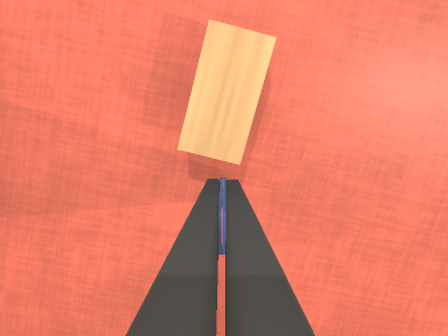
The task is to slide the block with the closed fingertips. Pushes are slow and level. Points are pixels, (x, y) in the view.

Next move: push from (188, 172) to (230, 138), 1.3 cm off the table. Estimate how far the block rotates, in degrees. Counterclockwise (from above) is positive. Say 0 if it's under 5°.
19
